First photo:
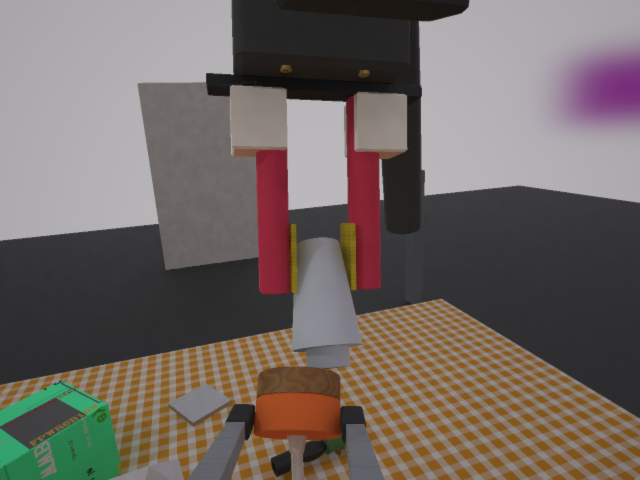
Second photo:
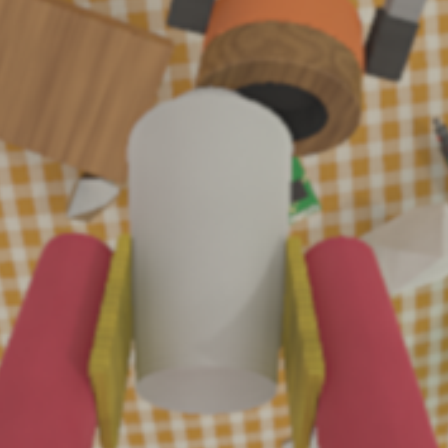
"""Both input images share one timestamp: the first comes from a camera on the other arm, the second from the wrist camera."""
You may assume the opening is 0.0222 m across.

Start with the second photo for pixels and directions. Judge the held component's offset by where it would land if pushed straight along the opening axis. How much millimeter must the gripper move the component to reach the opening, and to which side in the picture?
13.1 mm to the right
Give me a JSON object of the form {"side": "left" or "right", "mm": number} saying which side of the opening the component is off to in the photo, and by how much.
{"side": "left", "mm": 13.1}
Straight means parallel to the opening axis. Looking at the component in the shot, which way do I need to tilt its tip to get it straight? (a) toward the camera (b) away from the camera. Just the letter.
a
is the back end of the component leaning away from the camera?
no
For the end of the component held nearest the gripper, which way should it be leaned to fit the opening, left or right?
left
